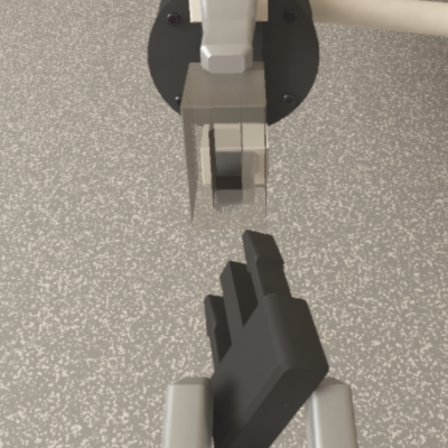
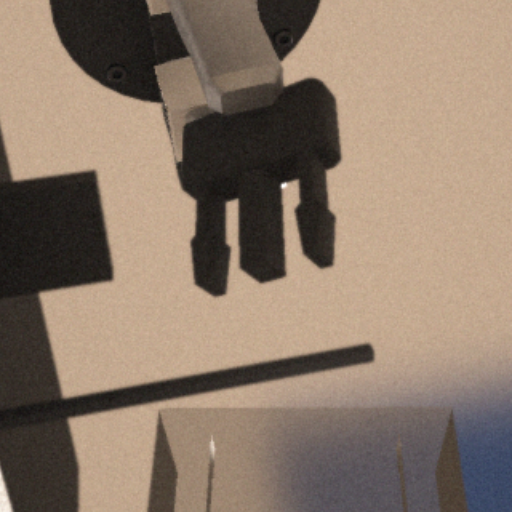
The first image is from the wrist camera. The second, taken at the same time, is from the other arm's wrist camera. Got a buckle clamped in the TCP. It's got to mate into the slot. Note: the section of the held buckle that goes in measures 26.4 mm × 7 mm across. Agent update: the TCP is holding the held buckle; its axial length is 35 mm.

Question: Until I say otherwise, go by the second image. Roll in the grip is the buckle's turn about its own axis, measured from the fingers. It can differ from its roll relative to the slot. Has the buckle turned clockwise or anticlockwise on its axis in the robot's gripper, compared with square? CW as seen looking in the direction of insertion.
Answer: clockwise
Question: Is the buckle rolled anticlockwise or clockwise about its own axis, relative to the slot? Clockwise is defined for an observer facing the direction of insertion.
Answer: clockwise
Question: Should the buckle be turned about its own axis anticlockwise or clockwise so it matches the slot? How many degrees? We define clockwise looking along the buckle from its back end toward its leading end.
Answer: anticlockwise, 27°
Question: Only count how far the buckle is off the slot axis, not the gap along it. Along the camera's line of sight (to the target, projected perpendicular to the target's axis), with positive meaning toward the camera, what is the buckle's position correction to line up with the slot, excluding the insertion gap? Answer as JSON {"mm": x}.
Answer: {"mm": -3.0}
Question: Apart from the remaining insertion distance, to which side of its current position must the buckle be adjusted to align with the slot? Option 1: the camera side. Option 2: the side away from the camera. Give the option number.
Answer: 2
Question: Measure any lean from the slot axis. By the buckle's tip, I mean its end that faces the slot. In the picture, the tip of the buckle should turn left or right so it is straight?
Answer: left
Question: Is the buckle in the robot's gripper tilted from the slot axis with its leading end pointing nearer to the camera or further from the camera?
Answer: further
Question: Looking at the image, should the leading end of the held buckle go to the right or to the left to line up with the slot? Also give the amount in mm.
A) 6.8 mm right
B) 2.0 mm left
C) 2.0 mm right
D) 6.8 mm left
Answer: A
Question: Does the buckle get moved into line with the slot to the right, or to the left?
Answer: right
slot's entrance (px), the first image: (226, 172)
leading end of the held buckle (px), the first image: (237, 269)
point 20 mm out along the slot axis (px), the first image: (223, 223)
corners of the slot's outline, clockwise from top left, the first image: (207, 128), (240, 128), (243, 212), (213, 212)
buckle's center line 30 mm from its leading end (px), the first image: (265, 393)
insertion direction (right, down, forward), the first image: [0.02, -0.49, 0.87]
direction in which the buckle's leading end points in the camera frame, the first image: [-0.17, -0.51, 0.84]
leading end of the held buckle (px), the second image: (263, 274)
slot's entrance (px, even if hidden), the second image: (305, 440)
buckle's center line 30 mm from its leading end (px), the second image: (258, 131)
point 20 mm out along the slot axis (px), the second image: (303, 325)
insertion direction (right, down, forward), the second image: [-0.01, 0.73, -0.68]
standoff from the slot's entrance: 28.1 mm
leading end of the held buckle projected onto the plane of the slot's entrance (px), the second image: (259, 430)
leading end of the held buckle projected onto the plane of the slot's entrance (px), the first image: (239, 192)
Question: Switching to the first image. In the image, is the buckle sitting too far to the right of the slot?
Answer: Yes
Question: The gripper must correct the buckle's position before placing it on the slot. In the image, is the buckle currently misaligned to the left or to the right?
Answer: To the right
